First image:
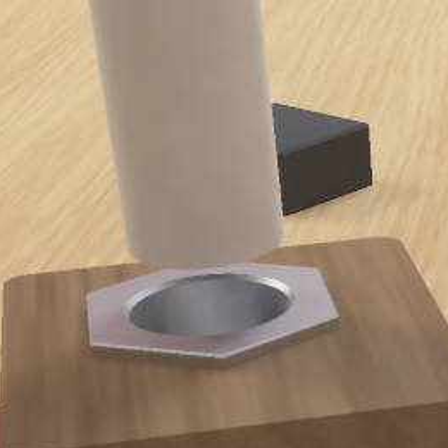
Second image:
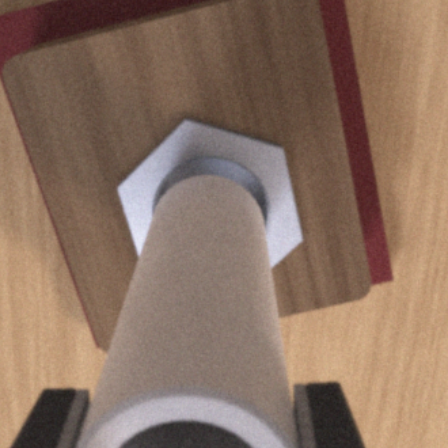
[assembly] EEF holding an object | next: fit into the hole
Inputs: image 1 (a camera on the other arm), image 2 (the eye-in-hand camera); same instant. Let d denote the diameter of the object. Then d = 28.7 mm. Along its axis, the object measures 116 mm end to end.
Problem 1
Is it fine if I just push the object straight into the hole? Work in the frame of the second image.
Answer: No. Swing the object's rear end 2° away from the camera, pivoting on its tip. Move the object 0.6 mm right and 0.8 mm towards the camera. Then guide it straight in.
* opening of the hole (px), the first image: (209, 303)
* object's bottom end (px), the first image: (206, 239)
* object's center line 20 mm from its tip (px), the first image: (191, 130)
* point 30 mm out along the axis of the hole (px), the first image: (190, 142)
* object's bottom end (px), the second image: (208, 231)
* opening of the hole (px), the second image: (211, 215)
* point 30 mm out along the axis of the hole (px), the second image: (208, 252)
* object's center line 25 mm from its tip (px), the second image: (205, 262)
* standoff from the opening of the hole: 12.0 mm
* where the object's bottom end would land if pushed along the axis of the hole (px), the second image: (209, 217)
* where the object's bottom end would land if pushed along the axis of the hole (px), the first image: (213, 302)
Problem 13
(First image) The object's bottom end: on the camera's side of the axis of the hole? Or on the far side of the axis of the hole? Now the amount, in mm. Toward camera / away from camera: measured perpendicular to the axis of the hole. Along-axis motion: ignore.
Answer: 0.6 mm to the far side
